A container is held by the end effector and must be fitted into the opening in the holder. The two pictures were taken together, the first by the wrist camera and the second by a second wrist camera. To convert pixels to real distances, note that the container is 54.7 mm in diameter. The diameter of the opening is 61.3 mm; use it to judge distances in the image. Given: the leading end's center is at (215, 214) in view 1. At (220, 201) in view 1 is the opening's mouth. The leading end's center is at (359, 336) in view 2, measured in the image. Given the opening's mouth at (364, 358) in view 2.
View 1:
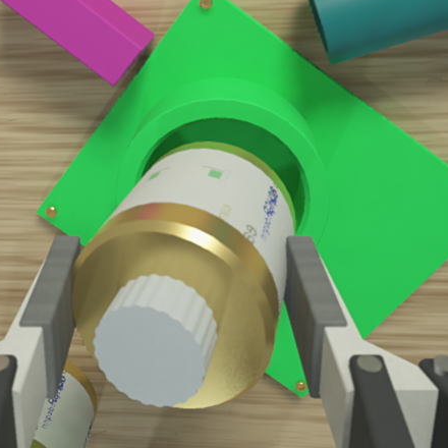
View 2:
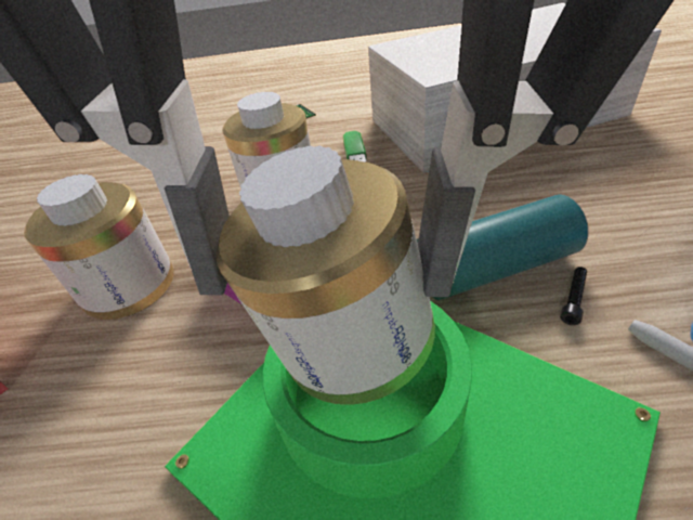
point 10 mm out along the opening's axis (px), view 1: (219, 214)
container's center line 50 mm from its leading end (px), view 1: (172, 304)
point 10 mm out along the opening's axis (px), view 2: (362, 343)
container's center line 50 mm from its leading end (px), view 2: (314, 233)
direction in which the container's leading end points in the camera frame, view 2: [0.28, 0.70, 0.66]
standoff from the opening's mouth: 12.3 mm
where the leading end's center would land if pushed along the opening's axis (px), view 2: (361, 356)
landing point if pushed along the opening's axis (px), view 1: (217, 197)
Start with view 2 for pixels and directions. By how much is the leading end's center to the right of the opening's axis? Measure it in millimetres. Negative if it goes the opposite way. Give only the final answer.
-1.0
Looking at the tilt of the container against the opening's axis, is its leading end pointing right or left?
right
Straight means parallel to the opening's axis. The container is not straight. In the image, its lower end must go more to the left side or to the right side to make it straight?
left
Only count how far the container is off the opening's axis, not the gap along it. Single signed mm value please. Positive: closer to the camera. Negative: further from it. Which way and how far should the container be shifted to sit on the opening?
1.4
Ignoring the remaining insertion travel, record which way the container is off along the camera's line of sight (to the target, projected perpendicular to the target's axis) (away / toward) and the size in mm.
Away, 1.4 mm
